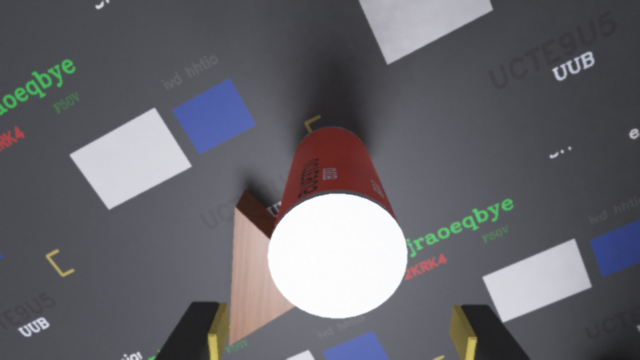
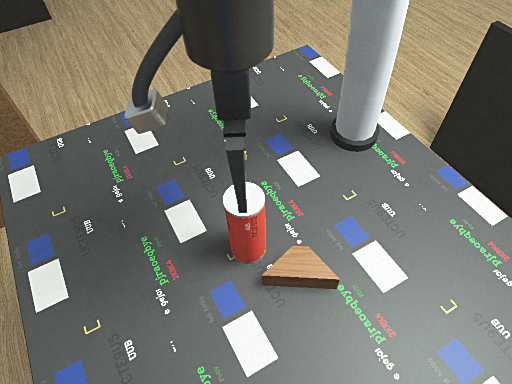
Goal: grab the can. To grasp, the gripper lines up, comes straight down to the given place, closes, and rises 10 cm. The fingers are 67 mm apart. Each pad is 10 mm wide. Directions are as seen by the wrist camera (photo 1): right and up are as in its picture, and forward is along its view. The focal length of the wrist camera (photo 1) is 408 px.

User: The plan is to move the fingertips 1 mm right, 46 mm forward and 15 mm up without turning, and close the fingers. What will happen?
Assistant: It's held firmly, and lifts cleanly.

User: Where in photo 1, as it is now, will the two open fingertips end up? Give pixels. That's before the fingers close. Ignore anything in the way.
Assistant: (256, 242) and (417, 244)

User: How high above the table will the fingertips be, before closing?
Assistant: 120 mm

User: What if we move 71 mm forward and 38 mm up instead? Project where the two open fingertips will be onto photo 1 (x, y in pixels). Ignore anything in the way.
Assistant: (262, 186) and (402, 187)

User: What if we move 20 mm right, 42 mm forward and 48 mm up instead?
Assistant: (301, 164) and (467, 166)
